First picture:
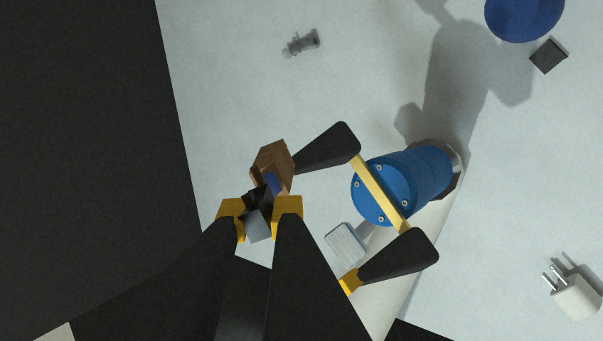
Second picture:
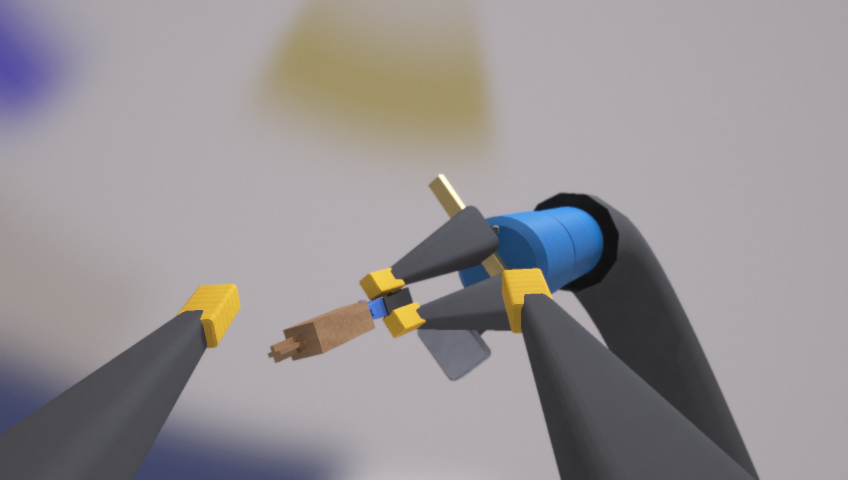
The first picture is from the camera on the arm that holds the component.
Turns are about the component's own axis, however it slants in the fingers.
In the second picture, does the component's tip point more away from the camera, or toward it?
toward

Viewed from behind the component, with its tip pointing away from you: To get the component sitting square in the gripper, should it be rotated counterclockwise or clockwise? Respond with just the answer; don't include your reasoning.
clockwise

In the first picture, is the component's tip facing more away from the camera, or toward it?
away

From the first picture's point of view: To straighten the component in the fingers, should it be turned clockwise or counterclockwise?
clockwise
